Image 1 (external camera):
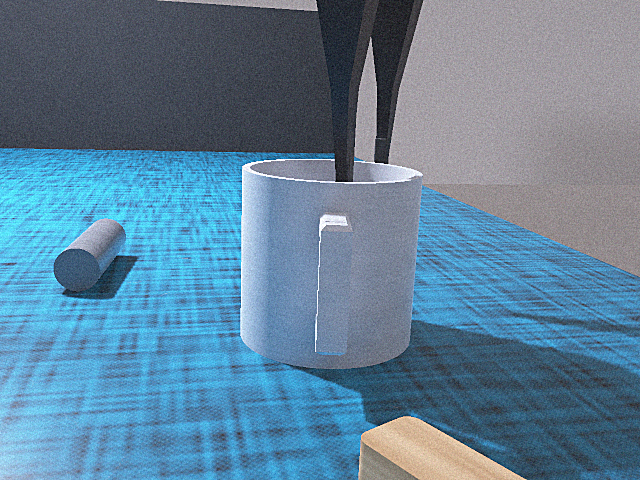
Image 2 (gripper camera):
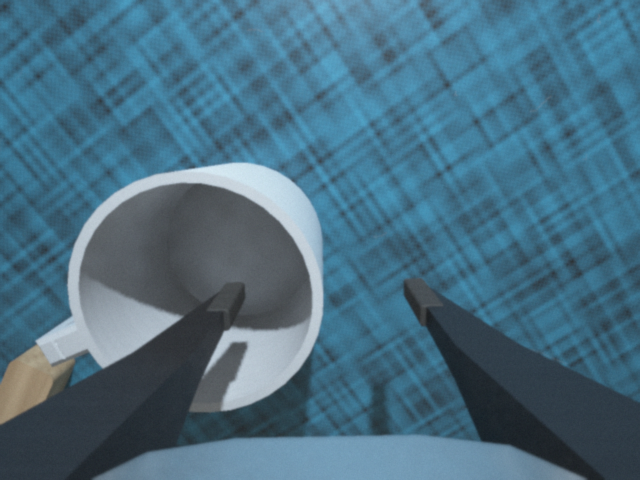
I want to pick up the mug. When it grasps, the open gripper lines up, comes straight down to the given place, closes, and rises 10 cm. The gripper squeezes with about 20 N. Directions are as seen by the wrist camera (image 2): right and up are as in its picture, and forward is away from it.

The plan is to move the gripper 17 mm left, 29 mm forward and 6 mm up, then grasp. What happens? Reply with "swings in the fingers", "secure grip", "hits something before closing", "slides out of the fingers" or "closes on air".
secure grip

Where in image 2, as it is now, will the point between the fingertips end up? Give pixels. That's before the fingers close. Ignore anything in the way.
(285, 268)

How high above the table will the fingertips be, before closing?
36 mm

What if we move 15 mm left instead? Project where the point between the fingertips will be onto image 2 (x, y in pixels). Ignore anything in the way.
(283, 289)

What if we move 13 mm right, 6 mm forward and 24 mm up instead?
(356, 225)

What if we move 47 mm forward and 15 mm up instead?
(323, 247)

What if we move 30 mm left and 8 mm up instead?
(245, 268)

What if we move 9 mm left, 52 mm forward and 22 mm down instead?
(306, 320)

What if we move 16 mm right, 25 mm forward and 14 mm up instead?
(361, 250)

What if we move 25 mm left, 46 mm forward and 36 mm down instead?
(272, 350)

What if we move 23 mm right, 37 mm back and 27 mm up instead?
(406, 209)
